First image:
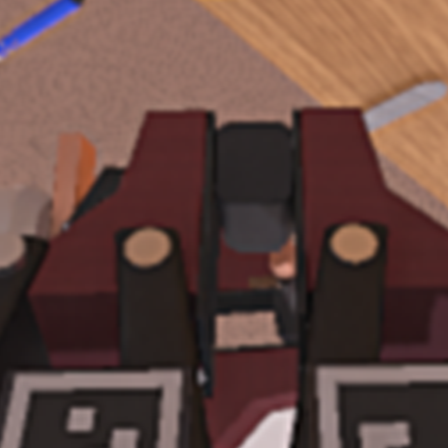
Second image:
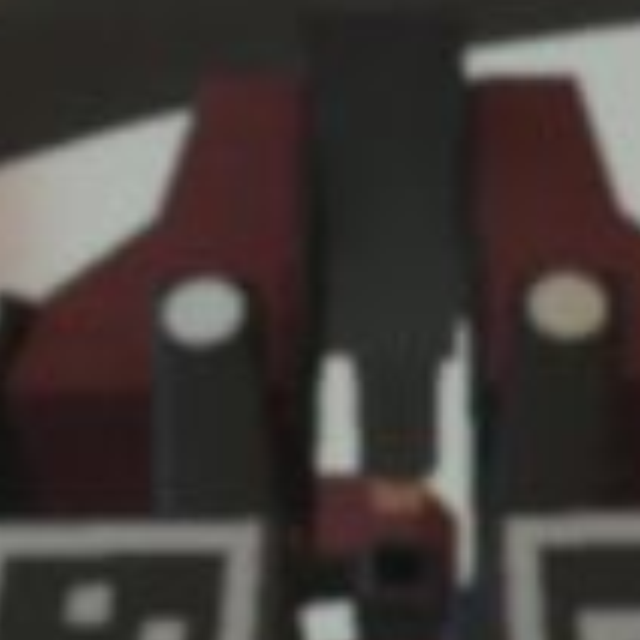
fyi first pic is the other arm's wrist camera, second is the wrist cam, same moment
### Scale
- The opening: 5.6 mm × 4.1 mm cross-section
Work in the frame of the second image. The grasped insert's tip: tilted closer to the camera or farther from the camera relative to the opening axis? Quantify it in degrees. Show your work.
Tip at (398, 494)
50 mm back along its center line: (393, 186)
If it were straight, that would be at (387, 250)
The difference has a component of 65.4 px farther from the camera
At about 11.68 px/mm, that's 65.4 / 11.68 = 5.6 mm
Its tail end leans asin(5.6 / 50) = 6° that way, so its tip points closer to the camera
Answer: closer, 6 degrees
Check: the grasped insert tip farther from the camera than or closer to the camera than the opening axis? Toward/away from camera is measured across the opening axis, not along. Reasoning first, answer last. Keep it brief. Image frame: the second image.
The second image: tip at (398, 494), opening at (399, 564)
The first image: tip at (280, 250), opening at (258, 226)
Let g be the gap along the axis, d the offset away from the second image's camera, and s the offset to the right in the second image
s ≈ 0.3 mm
In the second image it looks 6.6 mm out along the axis: 0.31 g + 0.95 d = 6.6
In the first image it looks 3.1 mm across the axis (right is positive): 0.99 d + 0.11 s = 3.1
Solving: g = 11.8 mm, d = 3.1 mm
Answer: farther
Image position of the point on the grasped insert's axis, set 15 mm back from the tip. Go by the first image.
(290, 277)
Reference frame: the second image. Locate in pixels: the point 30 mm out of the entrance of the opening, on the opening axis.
(393, 456)
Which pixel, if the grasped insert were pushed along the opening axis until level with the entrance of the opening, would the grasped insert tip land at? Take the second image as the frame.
(400, 535)
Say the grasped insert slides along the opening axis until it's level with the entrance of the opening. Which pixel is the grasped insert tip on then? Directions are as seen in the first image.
(280, 225)
